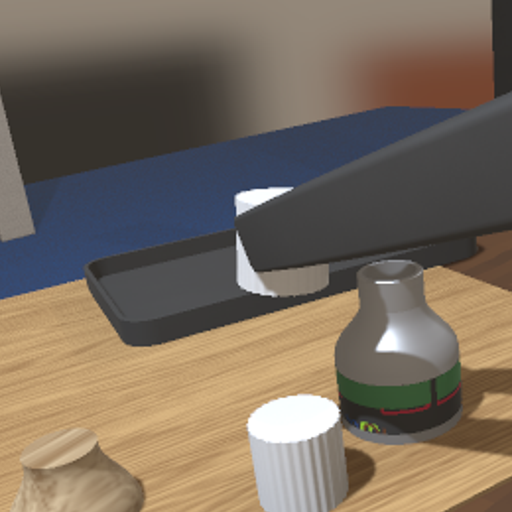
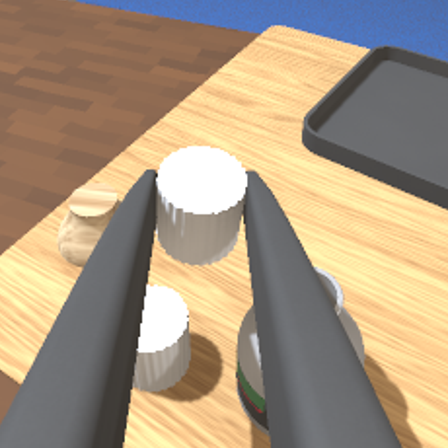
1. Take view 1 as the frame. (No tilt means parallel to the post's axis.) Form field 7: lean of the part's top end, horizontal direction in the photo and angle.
Right, 7°
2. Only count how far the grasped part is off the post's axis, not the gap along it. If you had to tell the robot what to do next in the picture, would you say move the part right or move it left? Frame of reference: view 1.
I'd say move it right.
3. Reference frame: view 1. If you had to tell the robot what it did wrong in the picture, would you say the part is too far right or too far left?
I'd say it's too far left.
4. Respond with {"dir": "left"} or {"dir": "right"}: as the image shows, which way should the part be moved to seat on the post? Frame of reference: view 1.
{"dir": "right"}
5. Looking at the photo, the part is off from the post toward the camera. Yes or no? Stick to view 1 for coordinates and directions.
Yes
